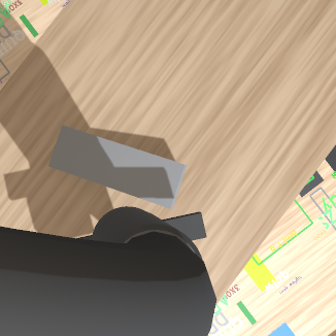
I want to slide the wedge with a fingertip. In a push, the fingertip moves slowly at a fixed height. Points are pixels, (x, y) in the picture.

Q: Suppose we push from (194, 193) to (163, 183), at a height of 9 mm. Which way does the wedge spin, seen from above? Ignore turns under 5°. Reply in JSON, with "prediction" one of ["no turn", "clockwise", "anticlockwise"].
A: {"prediction": "no turn"}

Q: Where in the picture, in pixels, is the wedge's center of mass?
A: (130, 171)

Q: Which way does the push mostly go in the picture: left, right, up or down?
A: left
